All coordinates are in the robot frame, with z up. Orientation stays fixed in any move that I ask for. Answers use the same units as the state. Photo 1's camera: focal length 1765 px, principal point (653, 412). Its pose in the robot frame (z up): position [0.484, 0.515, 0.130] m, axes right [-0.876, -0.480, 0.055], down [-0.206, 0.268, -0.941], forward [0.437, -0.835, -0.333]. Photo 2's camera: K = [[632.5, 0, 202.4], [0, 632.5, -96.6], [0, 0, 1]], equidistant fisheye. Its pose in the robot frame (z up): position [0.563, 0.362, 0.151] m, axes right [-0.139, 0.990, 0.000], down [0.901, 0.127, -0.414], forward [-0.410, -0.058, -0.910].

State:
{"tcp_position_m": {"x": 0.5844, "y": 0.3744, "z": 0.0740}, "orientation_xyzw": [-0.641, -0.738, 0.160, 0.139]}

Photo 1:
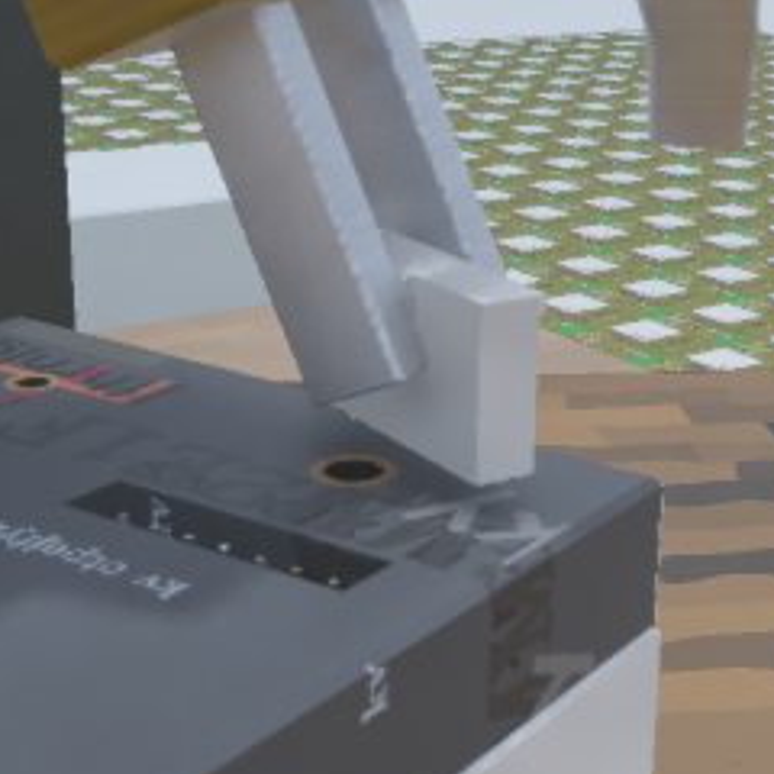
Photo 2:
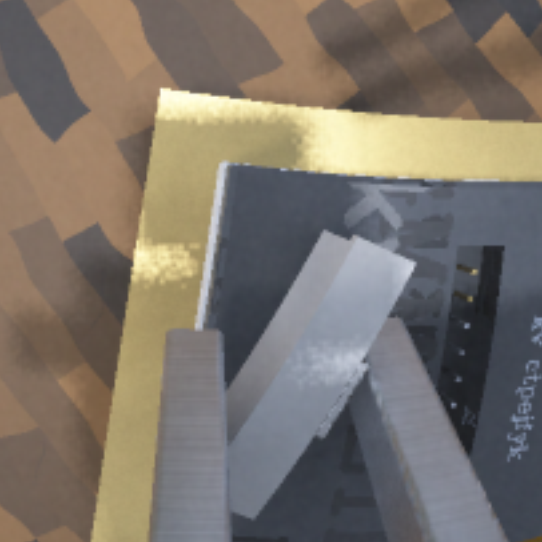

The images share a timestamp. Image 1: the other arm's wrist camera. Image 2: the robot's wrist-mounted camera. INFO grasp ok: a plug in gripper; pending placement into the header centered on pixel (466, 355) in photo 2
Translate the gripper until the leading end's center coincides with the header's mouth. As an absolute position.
{"x": 0.5864, "y": 0.4011, "z": 0.0716}
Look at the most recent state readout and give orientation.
[-0.641, -0.738, 0.160, 0.139]
